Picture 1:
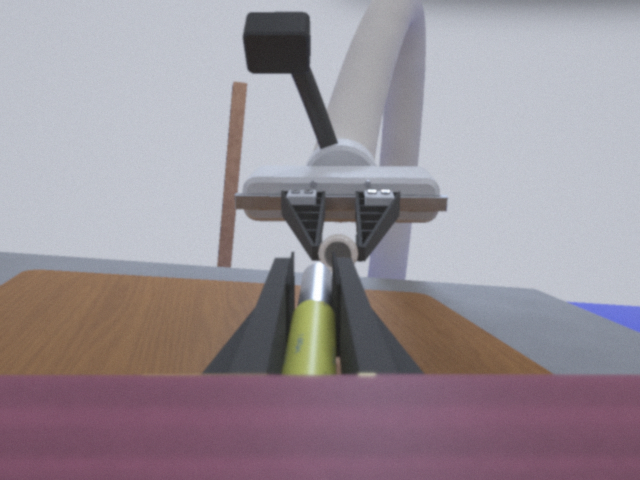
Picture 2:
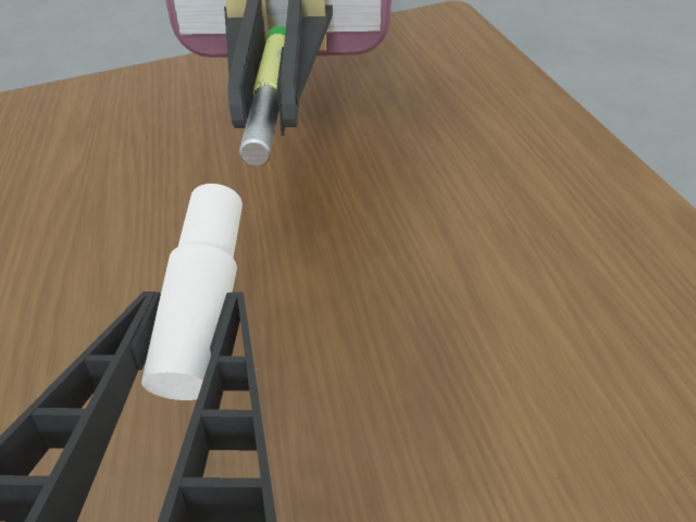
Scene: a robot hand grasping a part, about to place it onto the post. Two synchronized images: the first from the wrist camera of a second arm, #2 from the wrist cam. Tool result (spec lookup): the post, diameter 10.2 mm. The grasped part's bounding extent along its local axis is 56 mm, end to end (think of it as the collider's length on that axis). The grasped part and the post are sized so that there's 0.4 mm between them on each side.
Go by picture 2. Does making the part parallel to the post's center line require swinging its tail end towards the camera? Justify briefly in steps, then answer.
If it were straight, the part would be seen about 37° from end-on
It's seen about 49° from end-on
Its tail end leans 49 - 37 = 12° away from the camera, so its leading end points towards the camera
Answer: Yes
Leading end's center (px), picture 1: [337, 255]
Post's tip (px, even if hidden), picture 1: [317, 277]
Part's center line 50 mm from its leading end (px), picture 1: [338, 251]
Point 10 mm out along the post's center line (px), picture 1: [317, 269]
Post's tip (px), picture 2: [254, 154]
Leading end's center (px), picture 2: [217, 201]
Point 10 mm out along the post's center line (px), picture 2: [251, 170]
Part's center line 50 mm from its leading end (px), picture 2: [182, 361]
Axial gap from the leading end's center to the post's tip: 27.8 mm
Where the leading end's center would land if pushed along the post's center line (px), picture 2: [231, 150]
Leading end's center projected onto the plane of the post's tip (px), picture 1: [338, 273]
